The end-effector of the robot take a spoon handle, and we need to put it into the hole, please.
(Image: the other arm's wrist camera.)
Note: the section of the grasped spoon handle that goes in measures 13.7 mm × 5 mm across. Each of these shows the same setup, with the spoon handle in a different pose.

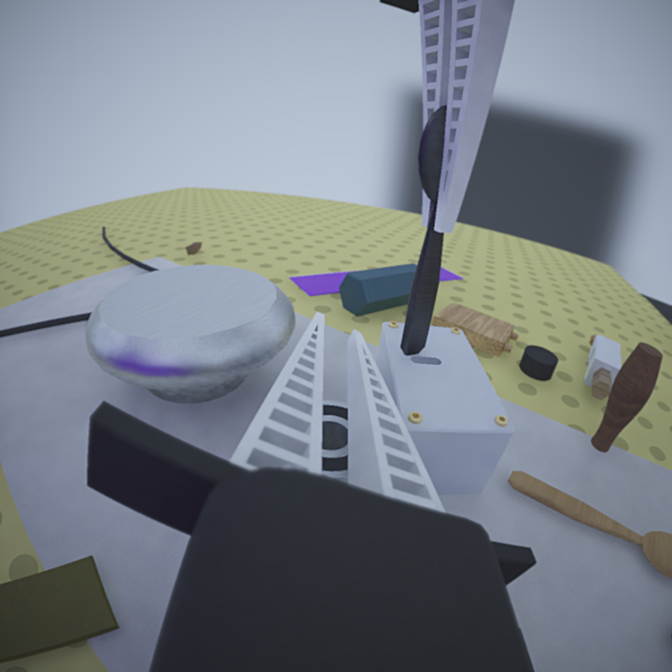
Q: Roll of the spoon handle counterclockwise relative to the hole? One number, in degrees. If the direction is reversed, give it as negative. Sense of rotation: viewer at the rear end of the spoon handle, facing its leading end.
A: 25
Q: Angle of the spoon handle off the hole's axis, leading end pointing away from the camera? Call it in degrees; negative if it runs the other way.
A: 0
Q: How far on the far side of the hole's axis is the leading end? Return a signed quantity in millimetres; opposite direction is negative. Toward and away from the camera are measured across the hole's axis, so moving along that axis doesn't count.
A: 3.0
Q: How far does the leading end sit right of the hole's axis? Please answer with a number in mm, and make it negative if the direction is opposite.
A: -7.5
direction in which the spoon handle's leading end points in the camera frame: [-0.09, 0.87, 0.48]
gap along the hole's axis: 0.1 mm

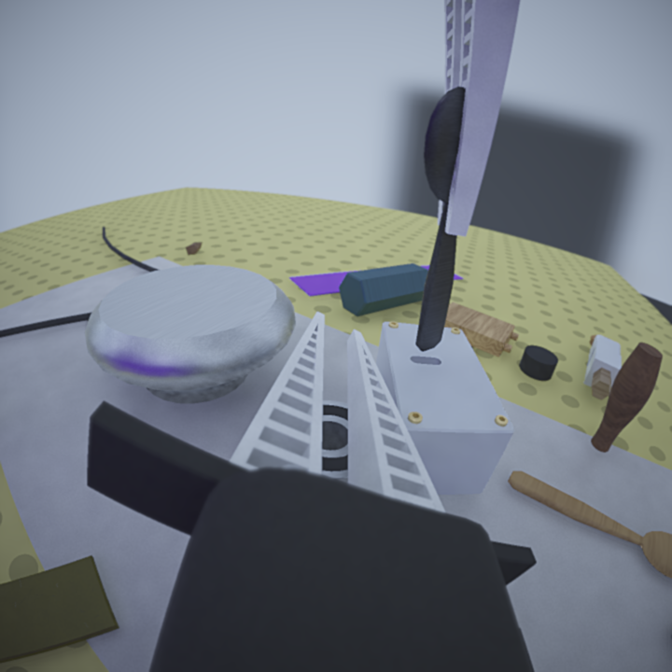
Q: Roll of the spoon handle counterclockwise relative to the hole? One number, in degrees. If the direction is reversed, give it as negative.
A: 25
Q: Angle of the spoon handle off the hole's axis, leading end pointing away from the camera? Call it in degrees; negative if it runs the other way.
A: 14
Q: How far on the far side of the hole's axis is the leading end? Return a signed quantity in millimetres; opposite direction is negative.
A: 1.9
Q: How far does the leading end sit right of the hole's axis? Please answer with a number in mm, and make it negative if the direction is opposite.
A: -0.8
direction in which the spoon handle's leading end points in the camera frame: [0.02, 0.75, 0.66]
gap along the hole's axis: 5.6 mm

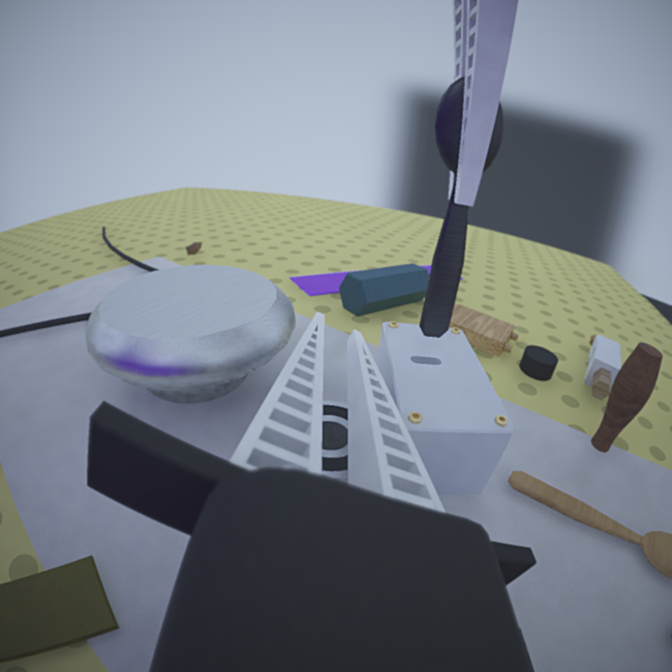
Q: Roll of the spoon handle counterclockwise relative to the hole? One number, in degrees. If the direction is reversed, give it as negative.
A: 0
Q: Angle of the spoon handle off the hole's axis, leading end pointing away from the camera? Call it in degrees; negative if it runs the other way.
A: 0
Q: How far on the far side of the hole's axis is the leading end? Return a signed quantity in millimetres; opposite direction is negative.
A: 0.0
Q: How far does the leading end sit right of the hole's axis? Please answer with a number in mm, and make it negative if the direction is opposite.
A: 0.0
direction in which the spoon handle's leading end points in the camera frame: [-0.09, 0.87, 0.48]
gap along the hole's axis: 13.1 mm
